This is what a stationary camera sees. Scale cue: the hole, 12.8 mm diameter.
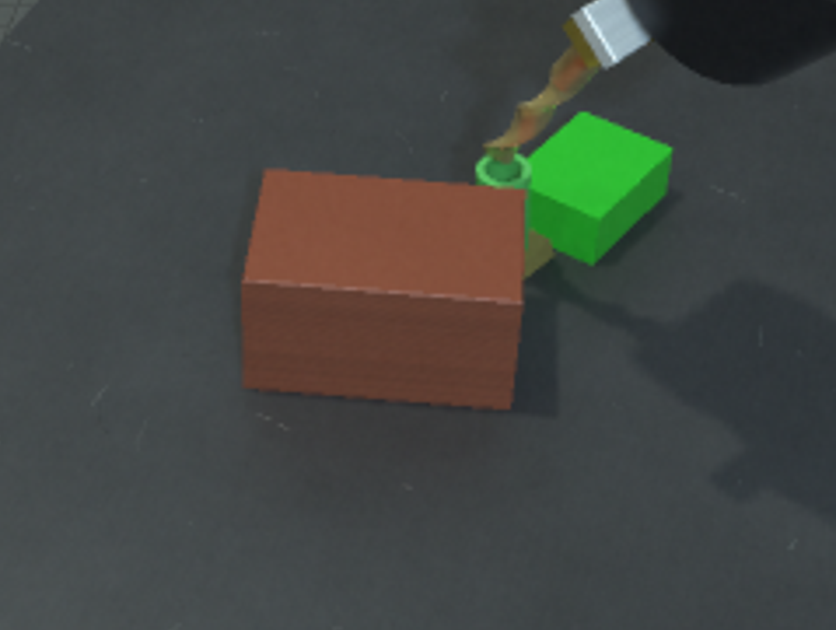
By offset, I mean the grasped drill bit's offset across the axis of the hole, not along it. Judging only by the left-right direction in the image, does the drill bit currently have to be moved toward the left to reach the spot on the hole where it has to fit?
No
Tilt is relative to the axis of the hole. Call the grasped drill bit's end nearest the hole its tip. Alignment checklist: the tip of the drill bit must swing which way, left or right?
right
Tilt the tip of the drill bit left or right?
Right
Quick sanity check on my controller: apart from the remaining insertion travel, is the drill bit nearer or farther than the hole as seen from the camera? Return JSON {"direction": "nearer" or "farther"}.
{"direction": "nearer"}
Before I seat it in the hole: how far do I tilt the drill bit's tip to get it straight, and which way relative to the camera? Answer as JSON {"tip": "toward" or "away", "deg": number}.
{"tip": "toward", "deg": 21}
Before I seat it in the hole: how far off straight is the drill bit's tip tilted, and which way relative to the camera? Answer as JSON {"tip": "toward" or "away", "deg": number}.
{"tip": "away", "deg": 21}
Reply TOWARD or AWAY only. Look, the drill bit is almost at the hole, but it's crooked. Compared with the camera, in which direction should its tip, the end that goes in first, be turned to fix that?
TOWARD
